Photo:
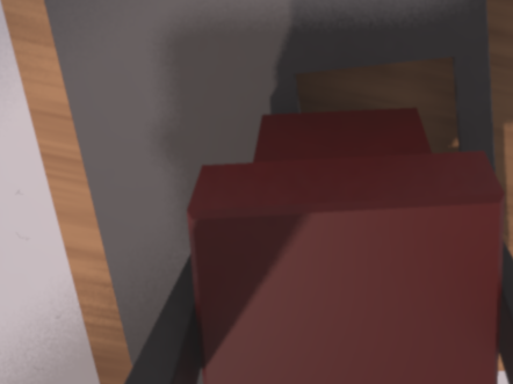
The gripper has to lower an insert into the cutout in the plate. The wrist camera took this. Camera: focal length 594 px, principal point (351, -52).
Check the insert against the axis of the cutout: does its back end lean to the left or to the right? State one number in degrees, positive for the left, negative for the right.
-2
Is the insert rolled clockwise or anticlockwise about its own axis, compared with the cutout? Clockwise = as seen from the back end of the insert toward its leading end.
Clockwise
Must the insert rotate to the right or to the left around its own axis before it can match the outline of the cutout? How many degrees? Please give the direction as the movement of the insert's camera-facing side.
5° left
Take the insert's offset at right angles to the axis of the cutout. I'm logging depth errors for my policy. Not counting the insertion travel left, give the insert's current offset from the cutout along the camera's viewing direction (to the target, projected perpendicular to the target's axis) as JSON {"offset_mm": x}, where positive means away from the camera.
{"offset_mm": 8.4}
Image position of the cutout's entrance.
(381, 137)
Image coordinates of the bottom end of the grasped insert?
(341, 177)
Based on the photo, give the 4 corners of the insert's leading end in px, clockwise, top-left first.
(267, 116), (411, 109), (411, 234), (275, 241)
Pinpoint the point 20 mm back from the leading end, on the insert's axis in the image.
(345, 233)
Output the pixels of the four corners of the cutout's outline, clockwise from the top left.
(293, 73), (455, 56), (464, 197), (312, 213)
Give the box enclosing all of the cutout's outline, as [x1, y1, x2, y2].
[293, 56, 464, 213]
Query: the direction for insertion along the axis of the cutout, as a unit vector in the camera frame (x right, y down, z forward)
[-0.03, -0.24, 0.97]
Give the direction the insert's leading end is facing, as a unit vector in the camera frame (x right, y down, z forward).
[-0.05, -0.21, 0.98]
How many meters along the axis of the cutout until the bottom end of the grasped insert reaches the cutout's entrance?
0.0025 m
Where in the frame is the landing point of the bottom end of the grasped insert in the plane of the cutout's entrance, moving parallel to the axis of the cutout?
(341, 171)
